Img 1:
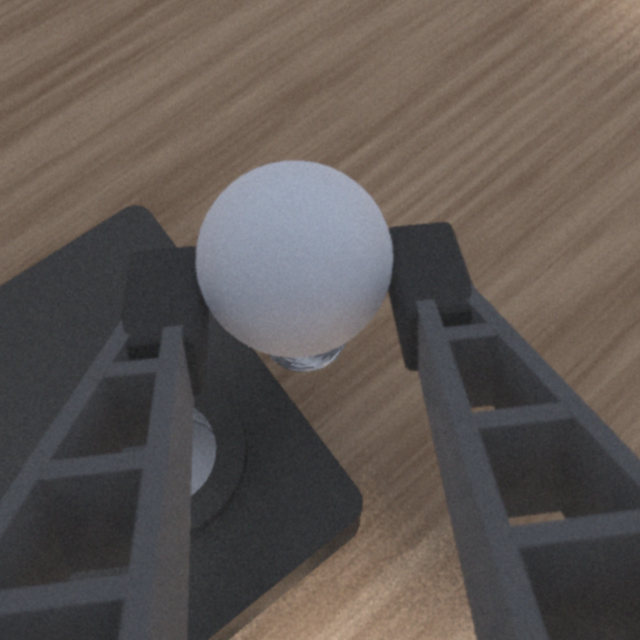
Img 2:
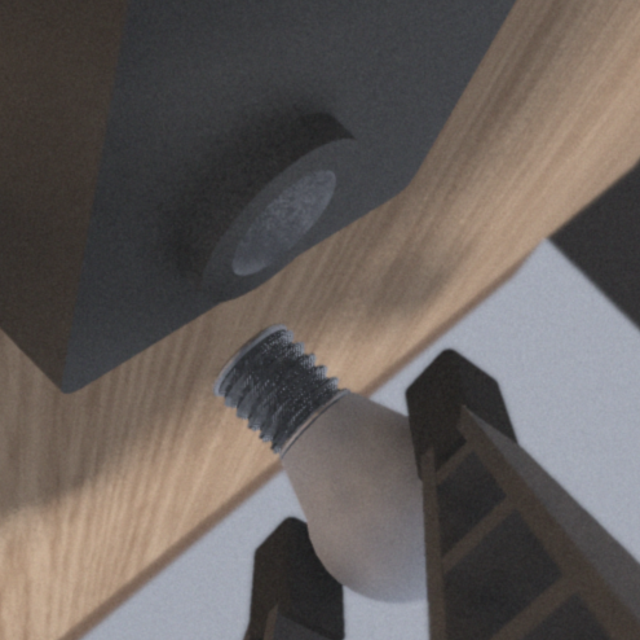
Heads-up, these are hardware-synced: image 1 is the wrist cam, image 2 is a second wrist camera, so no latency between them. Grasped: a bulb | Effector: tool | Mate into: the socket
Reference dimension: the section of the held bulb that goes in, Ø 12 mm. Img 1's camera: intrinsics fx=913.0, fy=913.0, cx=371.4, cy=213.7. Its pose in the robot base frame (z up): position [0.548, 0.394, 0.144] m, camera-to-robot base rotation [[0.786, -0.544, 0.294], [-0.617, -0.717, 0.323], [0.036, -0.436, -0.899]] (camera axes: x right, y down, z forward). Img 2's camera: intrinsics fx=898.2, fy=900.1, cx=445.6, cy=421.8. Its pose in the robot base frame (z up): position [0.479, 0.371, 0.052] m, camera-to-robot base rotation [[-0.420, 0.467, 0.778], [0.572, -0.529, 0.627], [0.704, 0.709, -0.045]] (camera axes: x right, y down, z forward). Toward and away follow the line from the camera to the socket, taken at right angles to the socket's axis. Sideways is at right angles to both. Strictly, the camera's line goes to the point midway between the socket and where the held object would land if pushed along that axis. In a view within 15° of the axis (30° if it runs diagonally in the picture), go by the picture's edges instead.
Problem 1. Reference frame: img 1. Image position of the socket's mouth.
(163, 452)

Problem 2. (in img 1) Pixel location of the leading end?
(304, 331)

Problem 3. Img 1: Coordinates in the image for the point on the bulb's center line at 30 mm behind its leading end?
(293, 242)

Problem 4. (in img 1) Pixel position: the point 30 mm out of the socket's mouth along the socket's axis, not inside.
(112, 391)

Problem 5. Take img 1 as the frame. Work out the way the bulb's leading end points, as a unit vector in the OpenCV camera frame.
[-0.03, 0.43, 0.90]

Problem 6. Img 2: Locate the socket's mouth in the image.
(285, 224)

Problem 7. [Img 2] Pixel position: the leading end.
(247, 356)

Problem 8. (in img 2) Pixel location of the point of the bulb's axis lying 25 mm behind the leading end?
(396, 506)

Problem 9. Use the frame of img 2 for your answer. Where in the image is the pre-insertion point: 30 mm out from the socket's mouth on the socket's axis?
(504, 444)

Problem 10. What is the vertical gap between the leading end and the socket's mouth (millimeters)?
1.6 mm

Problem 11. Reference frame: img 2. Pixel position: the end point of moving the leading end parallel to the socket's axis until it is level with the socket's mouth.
(238, 347)

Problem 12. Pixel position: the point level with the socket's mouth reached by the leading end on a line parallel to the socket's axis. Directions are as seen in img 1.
(304, 335)

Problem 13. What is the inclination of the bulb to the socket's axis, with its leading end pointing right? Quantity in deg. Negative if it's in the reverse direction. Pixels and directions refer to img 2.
0

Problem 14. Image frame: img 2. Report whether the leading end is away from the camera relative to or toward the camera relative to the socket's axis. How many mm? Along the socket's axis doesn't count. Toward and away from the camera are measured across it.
Away, 20.2 mm

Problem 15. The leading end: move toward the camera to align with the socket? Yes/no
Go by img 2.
Yes
